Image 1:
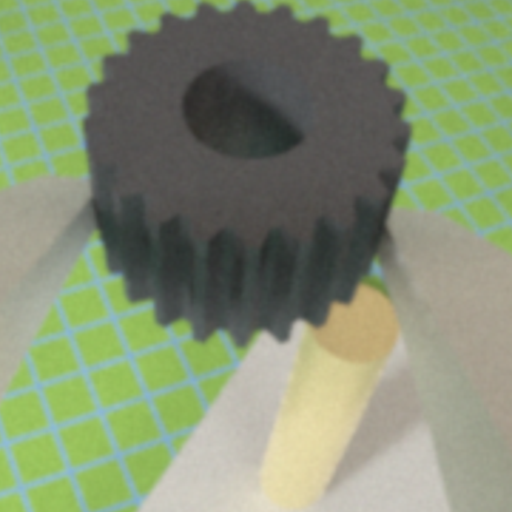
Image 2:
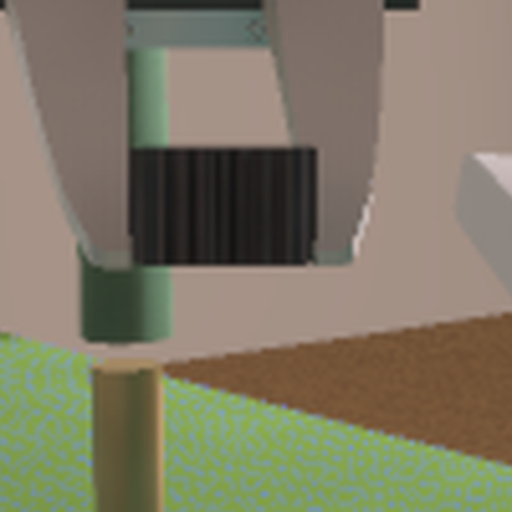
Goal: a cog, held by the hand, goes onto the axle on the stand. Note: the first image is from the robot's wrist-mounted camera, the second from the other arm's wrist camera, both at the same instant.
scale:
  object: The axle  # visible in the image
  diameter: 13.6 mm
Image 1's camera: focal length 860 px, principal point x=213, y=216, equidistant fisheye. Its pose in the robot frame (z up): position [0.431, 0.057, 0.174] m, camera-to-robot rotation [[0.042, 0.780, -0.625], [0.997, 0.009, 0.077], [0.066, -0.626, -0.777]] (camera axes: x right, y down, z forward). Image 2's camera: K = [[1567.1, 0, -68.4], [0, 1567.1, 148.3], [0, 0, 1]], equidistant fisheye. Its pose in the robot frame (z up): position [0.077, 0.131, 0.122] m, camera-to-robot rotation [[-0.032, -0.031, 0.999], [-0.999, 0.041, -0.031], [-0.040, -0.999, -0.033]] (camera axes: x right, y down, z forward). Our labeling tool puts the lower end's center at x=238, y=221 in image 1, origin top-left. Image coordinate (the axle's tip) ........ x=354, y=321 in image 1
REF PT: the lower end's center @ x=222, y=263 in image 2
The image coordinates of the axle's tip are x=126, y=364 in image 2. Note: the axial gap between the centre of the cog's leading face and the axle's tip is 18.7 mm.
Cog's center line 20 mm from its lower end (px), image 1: x=248, y=116
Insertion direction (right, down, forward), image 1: [-0.07, 0.63, 0.78]
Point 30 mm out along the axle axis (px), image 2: x=121, y=206
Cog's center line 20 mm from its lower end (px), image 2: x=222, y=156
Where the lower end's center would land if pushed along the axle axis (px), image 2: x=224, y=361
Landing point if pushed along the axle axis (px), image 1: x=227, y=302

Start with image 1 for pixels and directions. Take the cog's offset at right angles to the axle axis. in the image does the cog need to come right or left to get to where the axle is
right

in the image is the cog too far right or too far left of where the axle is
too far left

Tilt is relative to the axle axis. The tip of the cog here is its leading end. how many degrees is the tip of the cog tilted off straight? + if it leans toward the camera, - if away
-4°

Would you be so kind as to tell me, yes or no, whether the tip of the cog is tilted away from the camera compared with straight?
Yes

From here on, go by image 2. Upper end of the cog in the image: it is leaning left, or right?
right

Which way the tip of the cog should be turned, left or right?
It should be turned to the right.
